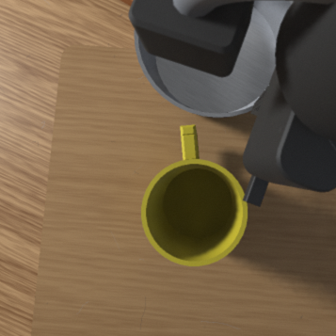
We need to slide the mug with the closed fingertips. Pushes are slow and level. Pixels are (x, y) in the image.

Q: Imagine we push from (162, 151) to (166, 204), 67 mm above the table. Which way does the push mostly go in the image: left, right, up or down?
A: down

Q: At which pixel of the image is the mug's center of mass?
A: (195, 199)

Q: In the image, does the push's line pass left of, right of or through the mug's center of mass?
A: Left of it

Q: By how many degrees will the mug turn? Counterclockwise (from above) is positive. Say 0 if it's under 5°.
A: 37
